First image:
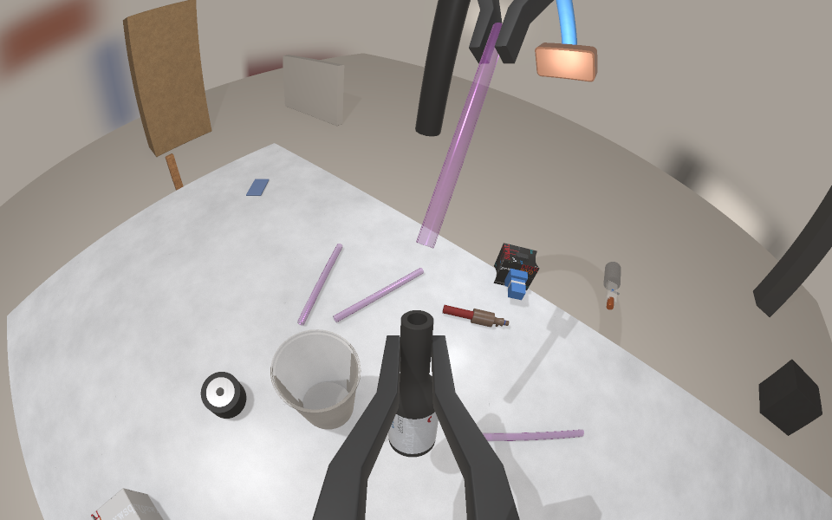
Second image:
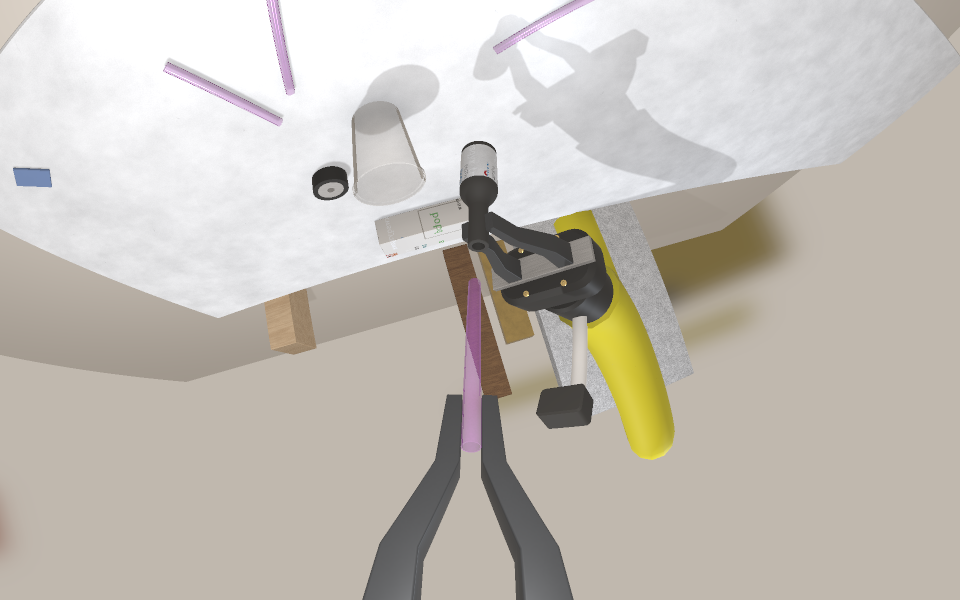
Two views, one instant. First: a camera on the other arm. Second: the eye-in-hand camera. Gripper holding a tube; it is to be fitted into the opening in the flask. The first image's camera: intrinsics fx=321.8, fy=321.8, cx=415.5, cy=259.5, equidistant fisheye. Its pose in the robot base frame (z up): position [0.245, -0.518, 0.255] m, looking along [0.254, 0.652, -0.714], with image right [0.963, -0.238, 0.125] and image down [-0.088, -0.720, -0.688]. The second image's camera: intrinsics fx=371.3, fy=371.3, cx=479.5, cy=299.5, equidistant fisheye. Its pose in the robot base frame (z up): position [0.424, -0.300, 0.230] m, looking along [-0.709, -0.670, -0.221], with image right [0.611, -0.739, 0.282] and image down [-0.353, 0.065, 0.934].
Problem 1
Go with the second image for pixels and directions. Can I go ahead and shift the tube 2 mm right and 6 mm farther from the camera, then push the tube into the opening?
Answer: Not yet. Tilt the tube's back end 30° farther from the camera, pivoting on its tip. Then make that move, and push it straight in.
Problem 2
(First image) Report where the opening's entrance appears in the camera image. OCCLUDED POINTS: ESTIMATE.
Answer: [417, 318]
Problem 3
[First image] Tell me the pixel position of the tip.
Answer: [424, 245]
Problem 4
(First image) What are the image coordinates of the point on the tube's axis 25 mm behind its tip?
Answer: [446, 182]
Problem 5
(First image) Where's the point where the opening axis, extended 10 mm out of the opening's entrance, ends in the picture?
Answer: [418, 297]
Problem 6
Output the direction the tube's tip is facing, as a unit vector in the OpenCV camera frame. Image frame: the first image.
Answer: [-0.33, 0.94, 0.01]
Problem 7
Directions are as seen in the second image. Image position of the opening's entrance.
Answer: [478, 246]
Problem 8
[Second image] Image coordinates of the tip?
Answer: [474, 283]
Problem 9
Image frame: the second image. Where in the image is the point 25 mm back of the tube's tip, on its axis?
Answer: [474, 308]
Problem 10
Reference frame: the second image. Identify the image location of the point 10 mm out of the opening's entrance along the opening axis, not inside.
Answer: [478, 260]
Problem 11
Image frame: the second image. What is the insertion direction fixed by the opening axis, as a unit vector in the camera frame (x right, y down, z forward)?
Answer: [0.00, -0.89, 0.45]
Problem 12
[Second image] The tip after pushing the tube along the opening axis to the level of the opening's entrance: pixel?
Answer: [475, 241]
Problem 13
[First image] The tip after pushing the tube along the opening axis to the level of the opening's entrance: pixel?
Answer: [421, 310]
